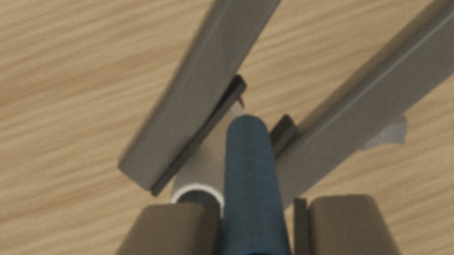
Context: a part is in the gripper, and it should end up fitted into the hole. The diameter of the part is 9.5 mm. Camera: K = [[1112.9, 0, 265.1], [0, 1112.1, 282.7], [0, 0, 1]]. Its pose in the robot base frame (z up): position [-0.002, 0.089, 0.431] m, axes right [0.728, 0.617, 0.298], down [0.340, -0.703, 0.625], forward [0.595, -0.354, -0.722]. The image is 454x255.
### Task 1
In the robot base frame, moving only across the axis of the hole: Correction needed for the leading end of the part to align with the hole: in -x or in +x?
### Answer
+x

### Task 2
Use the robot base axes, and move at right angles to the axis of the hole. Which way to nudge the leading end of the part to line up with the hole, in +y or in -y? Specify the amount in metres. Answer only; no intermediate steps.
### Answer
-y, 0.022 m

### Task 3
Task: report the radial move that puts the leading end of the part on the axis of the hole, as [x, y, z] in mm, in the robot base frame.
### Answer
[2.2, -21.8, 0.9]

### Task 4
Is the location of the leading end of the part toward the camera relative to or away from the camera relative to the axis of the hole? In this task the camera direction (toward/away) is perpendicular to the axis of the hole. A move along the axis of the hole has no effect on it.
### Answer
toward

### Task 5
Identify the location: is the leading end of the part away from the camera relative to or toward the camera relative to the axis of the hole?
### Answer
toward

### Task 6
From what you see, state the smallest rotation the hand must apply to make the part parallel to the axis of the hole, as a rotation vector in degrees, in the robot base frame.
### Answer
[8, 5, 3]

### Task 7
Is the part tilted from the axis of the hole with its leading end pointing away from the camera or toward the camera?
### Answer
away

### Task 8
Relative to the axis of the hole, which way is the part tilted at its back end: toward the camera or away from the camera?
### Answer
toward

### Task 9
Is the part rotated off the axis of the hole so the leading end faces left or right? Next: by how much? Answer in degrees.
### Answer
left, 1°

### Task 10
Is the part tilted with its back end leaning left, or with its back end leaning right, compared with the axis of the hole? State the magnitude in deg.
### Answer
right, 1°
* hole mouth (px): (197, 211)
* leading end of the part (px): (247, 135)
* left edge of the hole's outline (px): (173, 208)
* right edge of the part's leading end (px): (268, 138)
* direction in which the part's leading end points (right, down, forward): [-0.03, -0.28, 0.96]
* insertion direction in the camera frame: [0.00, -0.45, 0.89]
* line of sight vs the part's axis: 9°
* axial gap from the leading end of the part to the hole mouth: 0.001 m
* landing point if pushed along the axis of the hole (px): (247, 133)
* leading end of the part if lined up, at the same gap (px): (197, 213)
